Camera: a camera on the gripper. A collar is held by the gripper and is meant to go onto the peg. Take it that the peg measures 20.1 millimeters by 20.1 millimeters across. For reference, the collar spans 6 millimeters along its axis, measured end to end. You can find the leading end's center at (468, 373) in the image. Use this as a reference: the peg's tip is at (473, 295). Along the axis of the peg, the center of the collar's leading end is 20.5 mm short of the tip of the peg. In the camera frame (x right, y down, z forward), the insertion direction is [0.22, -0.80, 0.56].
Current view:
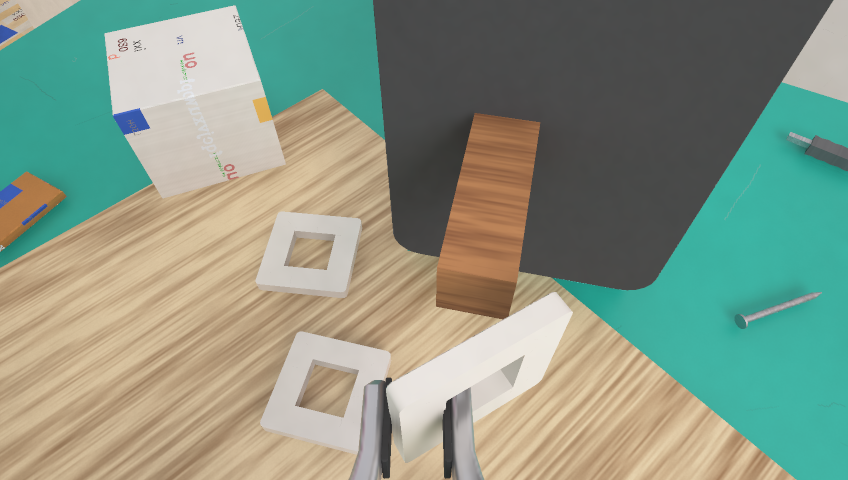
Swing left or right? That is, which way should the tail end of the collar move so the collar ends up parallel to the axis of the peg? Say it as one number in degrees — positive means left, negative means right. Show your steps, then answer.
Leading end at (468, 373)
10 mm back along its center line: (492, 407)
If it were straight, that would be at (461, 412)
The difference has a component of 29.2 px right
At about 4.28 px/mm, that's 29.2 / 4.28 = 6.8 mm
Its tail end leans asin(6.8 / 10) = 43° that way, so its leading end points left
Final answer: 43
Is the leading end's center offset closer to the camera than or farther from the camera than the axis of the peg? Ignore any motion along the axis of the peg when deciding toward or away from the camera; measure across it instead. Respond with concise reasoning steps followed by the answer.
Leading end at (468, 373), peg at (473, 295)
Gap along the axis ≈ 20.5 mm
Pushed straight on, it lands at (482, 301)
Its miss has a component of 3.8 px farther from the camera
Scale that way ≈ 1.88 px/mm
Offset = 3.8 / 1.88 = 2.0 mm
Final answer: Farther
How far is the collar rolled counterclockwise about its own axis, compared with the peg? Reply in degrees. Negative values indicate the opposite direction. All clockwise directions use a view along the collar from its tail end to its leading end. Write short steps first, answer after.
Across its leading end, its midline runs from (389, 418) to (540, 331)
Matched to the peg, that would run from (389, 419) to (541, 330)
So it's rolled about 0°
Final answer: 0
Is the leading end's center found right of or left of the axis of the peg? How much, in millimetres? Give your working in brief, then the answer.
Leading end at (468, 373), peg at (473, 295)
Gap along the axis ≈ 20.5 mm
Pushed straight on, it lands at (482, 301)
Its miss has a component of 9.1 px right
Scale that way ≈ 3.81 px/mm
Offset = 9.1 / 3.81 = 2.4 mm
Final answer: 2.4 mm right
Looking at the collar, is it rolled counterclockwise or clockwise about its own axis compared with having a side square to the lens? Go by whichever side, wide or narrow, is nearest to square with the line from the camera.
Clockwise
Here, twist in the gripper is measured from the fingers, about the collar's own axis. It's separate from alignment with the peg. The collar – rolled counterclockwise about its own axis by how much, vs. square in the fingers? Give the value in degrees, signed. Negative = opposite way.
0
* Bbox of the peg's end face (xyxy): [435, 268, 516, 320]
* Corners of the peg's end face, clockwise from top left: (436, 268), (516, 282), (507, 320), (435, 306)
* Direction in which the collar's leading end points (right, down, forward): [-0.51, -0.71, 0.49]
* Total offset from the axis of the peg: 3.1 mm
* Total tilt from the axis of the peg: 43°
